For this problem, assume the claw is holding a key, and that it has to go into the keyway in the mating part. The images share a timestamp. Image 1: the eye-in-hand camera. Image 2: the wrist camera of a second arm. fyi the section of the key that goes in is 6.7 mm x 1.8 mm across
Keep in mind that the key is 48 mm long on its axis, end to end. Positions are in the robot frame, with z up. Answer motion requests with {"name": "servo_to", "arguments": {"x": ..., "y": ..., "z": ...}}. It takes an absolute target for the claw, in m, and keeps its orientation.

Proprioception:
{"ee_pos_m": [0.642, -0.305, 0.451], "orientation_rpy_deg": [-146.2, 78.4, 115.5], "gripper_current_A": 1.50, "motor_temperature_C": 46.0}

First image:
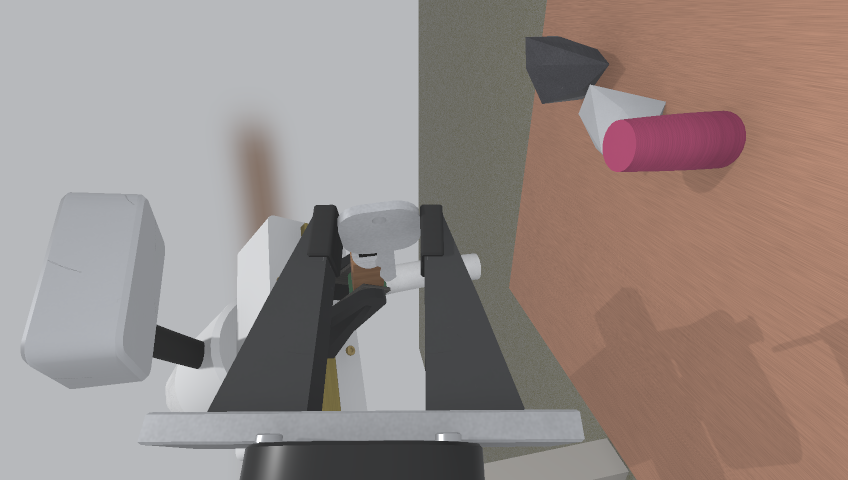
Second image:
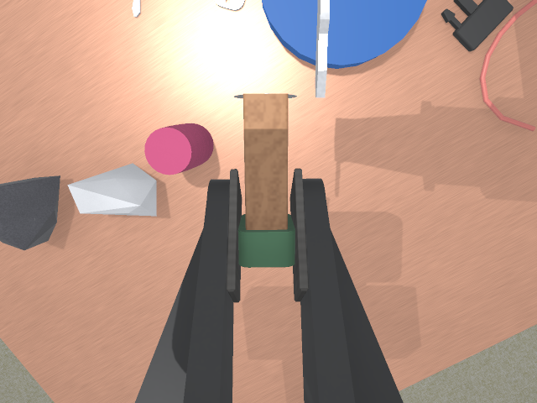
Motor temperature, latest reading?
46.0 C
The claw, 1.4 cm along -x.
{"name": "servo_to", "arguments": {"x": 0.628, "y": -0.305, "z": 0.451}}
